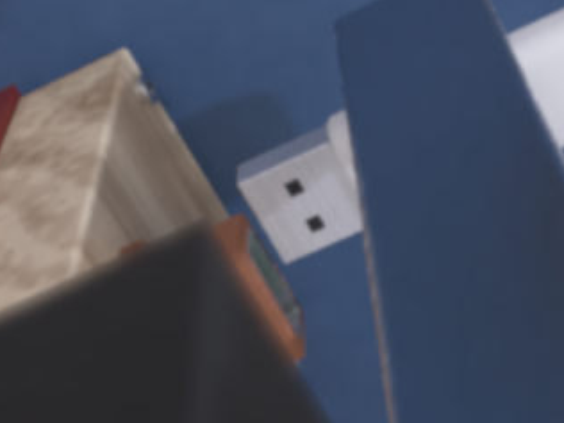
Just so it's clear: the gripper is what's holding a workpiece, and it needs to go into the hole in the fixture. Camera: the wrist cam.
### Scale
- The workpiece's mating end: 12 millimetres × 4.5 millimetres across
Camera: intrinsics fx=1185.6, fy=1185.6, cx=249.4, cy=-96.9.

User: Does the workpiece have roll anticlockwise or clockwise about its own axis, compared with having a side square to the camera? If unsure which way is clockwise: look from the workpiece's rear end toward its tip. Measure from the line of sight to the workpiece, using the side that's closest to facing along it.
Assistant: Anticlockwise
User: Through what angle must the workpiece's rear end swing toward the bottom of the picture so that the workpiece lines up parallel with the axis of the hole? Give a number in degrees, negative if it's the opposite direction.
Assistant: 0
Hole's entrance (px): (274, 283)
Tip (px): (260, 214)
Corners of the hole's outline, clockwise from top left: (249, 229), (298, 309), (300, 337), (249, 254)
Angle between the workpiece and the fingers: 90 degrees
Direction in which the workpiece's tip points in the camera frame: [-0.89, 0.44, 0.15]
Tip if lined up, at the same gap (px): (287, 277)
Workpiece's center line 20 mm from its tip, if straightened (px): (415, 144)
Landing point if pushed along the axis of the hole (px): (248, 220)
